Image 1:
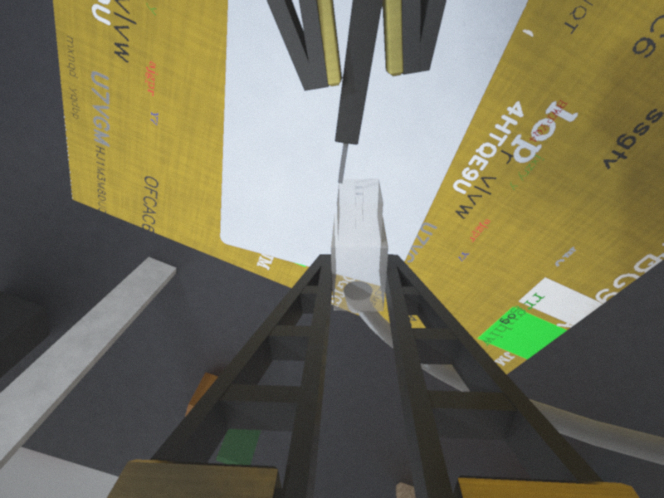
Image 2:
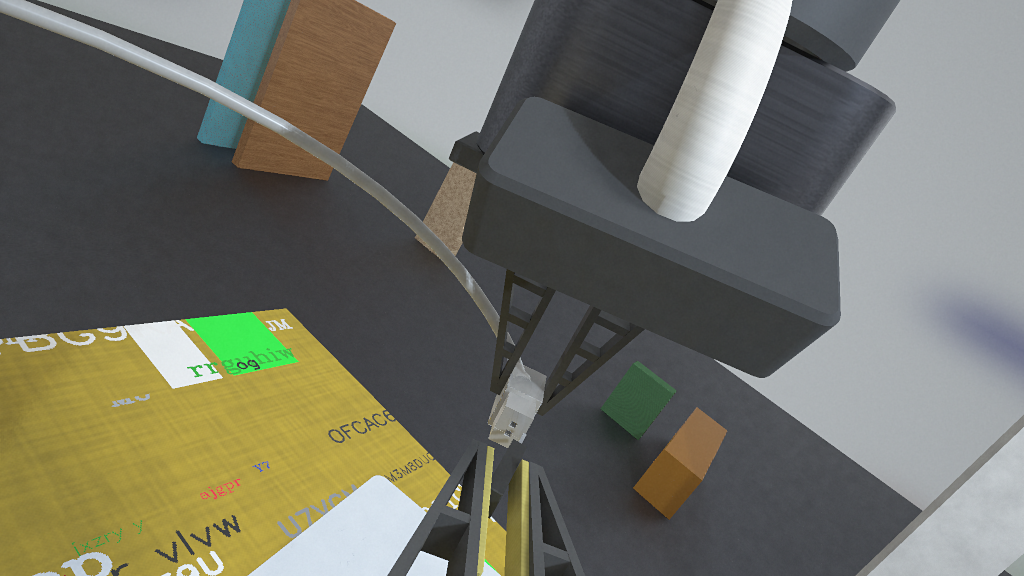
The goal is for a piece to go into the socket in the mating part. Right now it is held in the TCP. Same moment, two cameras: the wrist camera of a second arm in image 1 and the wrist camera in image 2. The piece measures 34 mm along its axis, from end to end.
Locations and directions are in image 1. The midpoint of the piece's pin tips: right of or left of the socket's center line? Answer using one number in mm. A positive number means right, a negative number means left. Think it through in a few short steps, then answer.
Tip at (340, 179), socket at (359, 189)
Gap along the axis ≈ 2.5 mm
Pushed straight in, it lands at (340, 190)
Its miss has a component of 18.7 px left
Scale that way ≈ 4.58 px/mm
Offset = 18.7 / 4.58 = 4.1 mm
=> -4.1

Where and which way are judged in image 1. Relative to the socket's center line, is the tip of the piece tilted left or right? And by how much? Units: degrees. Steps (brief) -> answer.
Tip at (340, 179)
20 mm back along its center line: (356, 73)
If it were straight, that would be at (338, 72)
The difference has a component of 18.1 px right
At about 5.64 px/mm, that's 18.1 / 5.64 = 3.2 mm
Its back end leans asin(3.2 / 20) = 9° that way, so its tip points left
=> Left, 9°

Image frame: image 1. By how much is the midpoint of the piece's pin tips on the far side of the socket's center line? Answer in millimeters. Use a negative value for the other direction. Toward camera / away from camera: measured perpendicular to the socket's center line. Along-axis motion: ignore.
0.0

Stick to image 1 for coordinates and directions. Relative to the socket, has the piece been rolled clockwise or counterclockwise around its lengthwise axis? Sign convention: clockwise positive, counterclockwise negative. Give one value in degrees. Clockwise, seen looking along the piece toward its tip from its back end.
0
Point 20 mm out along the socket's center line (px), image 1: (360, 86)
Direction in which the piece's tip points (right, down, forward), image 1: [-0.12, 0.81, 0.58]
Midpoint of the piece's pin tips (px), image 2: (521, 439)
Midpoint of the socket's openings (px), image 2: (510, 429)
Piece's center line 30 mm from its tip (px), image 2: (492, 493)
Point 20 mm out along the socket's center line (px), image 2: (501, 468)
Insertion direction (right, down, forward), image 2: [0.12, -0.28, 0.95]
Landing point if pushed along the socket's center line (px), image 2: (522, 435)

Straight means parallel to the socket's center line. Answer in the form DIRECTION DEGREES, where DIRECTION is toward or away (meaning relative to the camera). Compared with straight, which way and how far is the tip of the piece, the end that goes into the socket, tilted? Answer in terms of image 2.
away 3

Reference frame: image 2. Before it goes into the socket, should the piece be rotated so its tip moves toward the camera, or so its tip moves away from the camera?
It should be rotated so its tip moves toward the camera.
